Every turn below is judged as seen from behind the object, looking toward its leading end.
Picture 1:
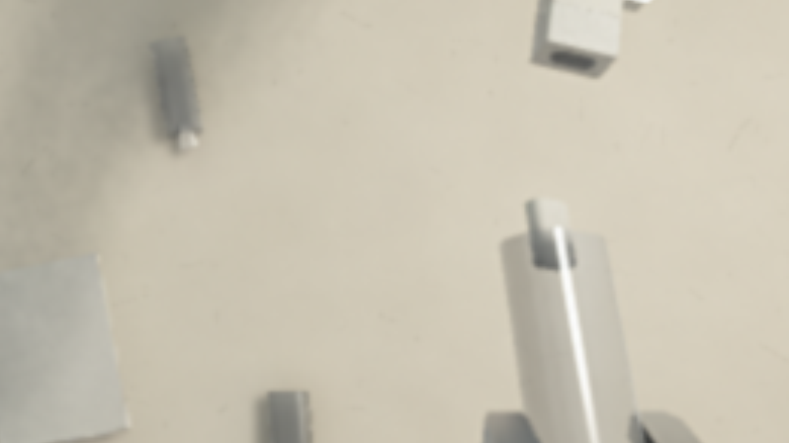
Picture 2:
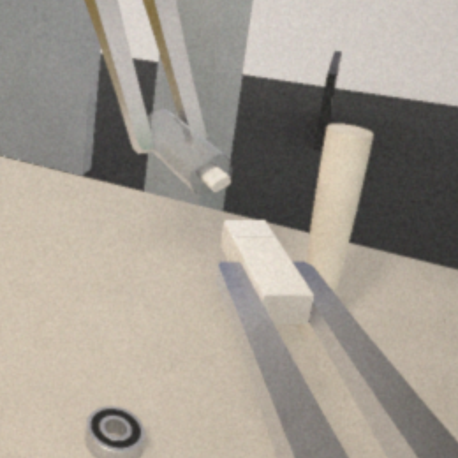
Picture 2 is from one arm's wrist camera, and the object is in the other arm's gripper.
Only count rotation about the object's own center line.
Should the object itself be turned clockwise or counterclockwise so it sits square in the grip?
counterclockwise
